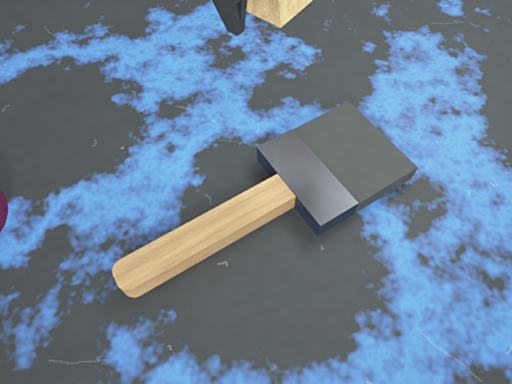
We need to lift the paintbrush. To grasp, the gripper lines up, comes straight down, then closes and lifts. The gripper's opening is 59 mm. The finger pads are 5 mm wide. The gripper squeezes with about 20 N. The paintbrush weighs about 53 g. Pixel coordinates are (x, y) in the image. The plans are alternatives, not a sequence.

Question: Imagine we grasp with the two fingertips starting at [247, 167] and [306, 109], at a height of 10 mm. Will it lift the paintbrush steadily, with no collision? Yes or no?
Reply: No

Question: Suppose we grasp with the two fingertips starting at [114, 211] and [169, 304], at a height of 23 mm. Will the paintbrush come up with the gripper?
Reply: No.

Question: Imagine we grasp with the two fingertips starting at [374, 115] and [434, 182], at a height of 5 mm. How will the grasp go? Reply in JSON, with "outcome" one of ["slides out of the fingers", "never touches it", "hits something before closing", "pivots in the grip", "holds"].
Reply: {"outcome": "never touches it"}

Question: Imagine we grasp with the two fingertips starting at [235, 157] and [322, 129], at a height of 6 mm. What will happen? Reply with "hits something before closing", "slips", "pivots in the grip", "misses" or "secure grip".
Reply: hits something before closing

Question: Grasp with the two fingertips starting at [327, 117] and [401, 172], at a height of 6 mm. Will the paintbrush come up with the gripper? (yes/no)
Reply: no
